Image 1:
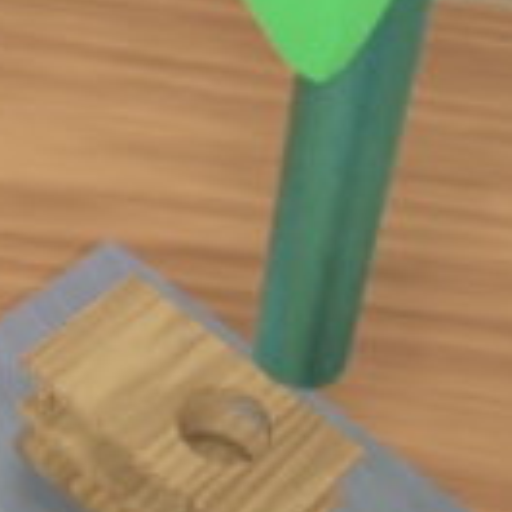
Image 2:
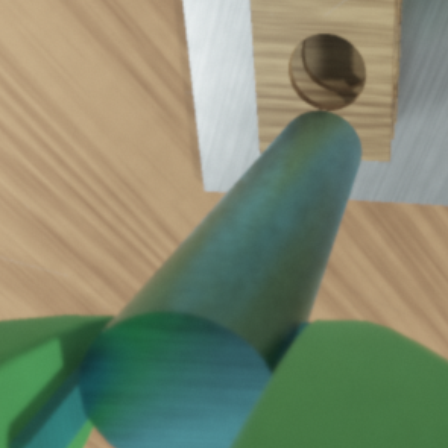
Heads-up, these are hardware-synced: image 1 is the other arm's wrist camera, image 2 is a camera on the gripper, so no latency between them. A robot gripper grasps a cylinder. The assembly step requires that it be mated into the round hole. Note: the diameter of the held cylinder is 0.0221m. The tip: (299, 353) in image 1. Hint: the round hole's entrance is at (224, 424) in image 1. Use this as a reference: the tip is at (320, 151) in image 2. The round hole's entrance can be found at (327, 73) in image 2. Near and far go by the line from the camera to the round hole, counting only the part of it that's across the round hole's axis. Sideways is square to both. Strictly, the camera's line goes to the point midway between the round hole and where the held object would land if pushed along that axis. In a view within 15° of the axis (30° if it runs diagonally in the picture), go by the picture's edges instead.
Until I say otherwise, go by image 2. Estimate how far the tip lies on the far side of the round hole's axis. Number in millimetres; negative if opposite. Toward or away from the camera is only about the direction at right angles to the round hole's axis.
8.2

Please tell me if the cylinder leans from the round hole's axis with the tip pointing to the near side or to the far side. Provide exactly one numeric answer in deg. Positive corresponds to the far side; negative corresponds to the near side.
6

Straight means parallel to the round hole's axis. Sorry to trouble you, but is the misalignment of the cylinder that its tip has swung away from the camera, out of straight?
Yes

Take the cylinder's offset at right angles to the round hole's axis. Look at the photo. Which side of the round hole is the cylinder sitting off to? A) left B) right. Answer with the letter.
B

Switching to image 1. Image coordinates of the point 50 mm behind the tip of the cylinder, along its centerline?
(331, 188)

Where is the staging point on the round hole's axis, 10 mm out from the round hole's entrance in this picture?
(230, 401)

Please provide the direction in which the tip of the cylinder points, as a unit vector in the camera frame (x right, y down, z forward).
[0.02, 0.72, 0.70]

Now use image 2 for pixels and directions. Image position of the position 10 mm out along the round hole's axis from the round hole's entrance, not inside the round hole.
(322, 81)

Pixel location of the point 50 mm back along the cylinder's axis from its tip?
(280, 220)

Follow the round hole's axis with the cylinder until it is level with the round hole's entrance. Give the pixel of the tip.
(340, 108)

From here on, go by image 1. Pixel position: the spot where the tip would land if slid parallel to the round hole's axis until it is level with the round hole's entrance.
(268, 442)

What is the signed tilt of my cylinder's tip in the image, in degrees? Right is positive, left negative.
5°

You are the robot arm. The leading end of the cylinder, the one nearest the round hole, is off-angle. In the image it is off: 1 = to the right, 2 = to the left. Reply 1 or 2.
1

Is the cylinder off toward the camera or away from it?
toward

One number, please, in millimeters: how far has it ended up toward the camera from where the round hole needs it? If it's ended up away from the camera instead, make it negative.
+1.1 mm
